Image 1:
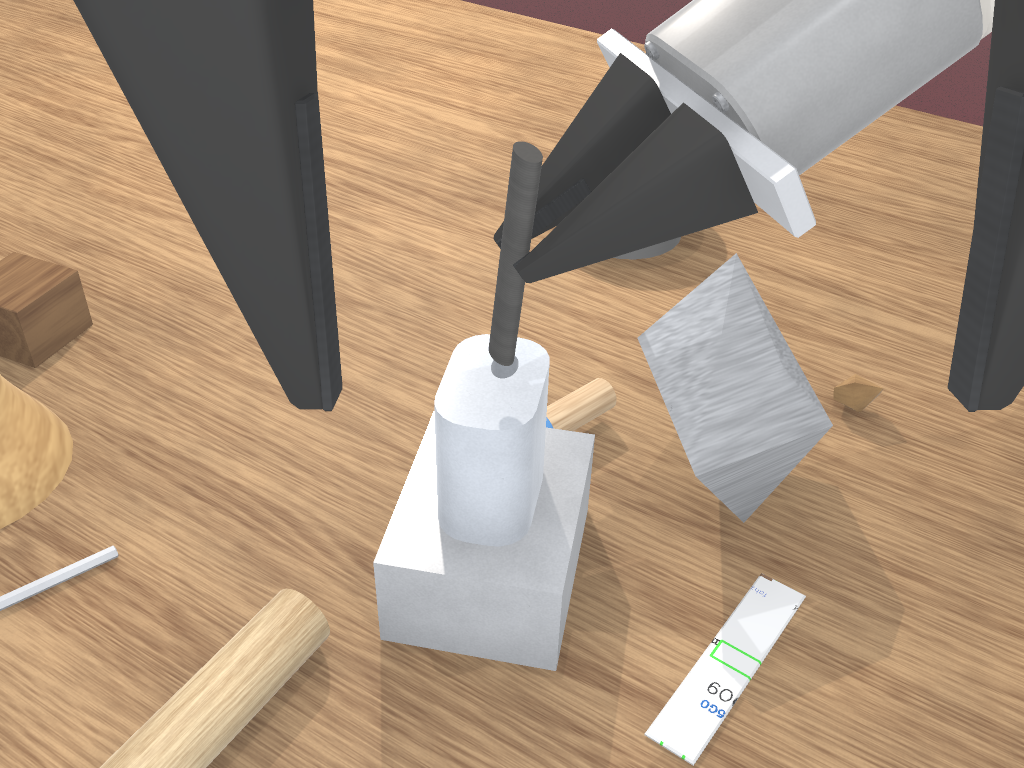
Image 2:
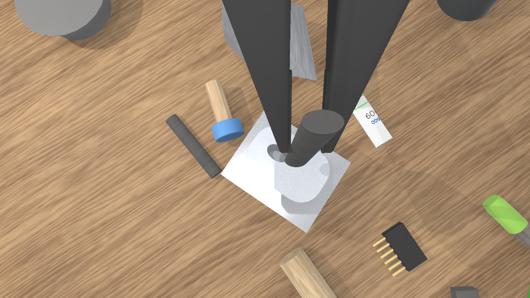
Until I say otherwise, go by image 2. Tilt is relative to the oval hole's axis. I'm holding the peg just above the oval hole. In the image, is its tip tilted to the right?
No
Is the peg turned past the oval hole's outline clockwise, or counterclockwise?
counterclockwise
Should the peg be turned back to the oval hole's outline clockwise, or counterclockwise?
clockwise
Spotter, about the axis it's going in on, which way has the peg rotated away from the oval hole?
Counterclockwise
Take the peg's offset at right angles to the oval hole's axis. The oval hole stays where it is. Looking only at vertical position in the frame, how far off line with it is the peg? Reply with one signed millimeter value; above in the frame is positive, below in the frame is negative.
-4.9 mm
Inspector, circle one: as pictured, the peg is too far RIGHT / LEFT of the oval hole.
Right
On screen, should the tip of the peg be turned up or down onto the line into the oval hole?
up
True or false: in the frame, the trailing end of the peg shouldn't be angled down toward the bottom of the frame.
False
